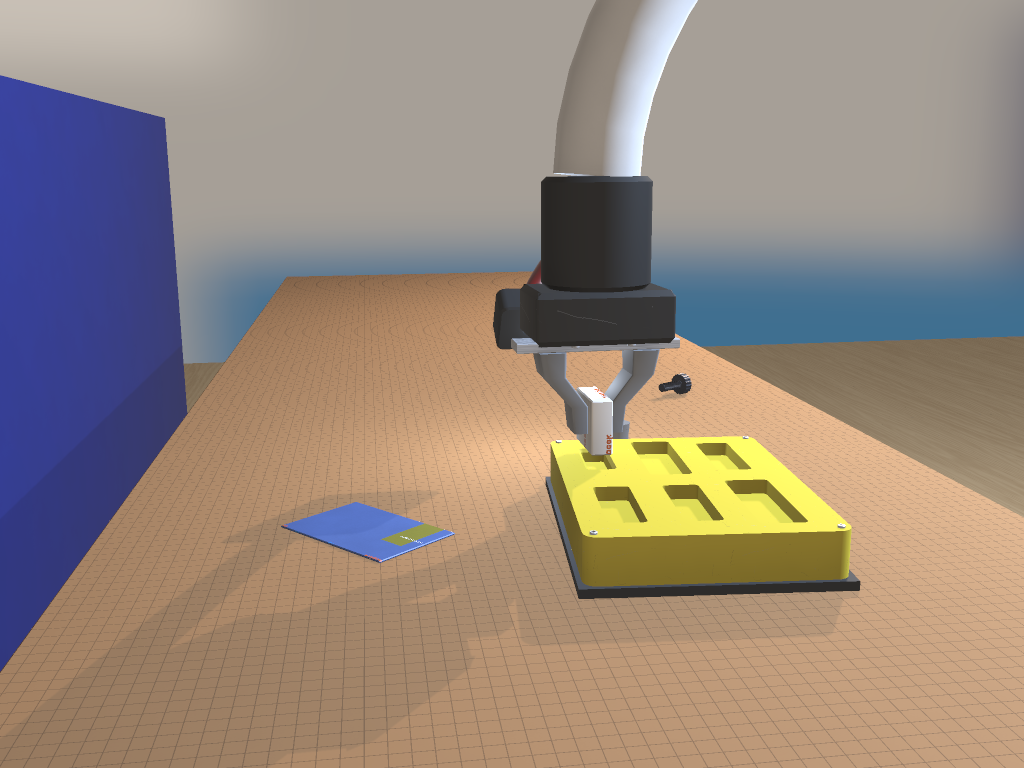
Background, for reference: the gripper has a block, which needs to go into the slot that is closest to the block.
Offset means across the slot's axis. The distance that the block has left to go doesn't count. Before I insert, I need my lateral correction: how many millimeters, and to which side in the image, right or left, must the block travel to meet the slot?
1.8 mm, right
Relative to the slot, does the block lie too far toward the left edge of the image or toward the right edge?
It lies too far toward the left edge.
